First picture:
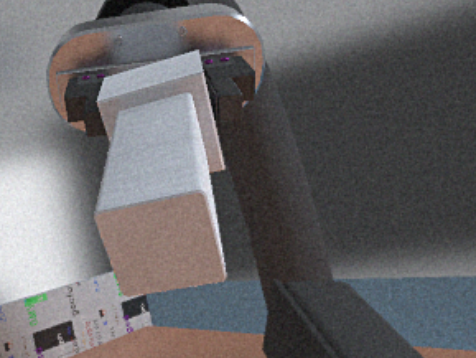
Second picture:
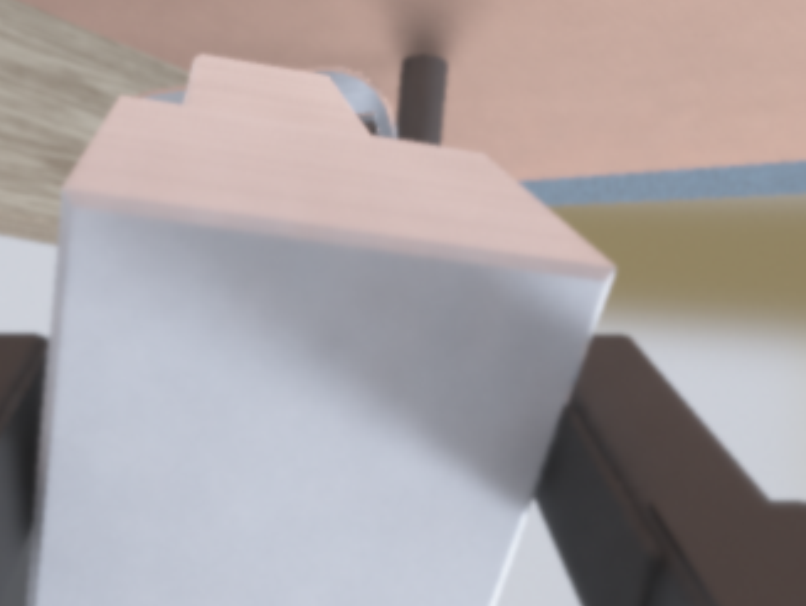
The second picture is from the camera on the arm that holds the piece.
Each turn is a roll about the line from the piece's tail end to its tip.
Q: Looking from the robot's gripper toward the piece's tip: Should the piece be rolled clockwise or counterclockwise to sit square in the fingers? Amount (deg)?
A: 10.4 deg counterclockwise

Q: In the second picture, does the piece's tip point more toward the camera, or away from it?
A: Away

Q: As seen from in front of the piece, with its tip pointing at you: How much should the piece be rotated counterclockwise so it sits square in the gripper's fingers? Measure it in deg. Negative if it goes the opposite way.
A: -10.4

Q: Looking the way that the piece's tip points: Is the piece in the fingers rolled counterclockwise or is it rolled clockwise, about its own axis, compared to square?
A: Clockwise
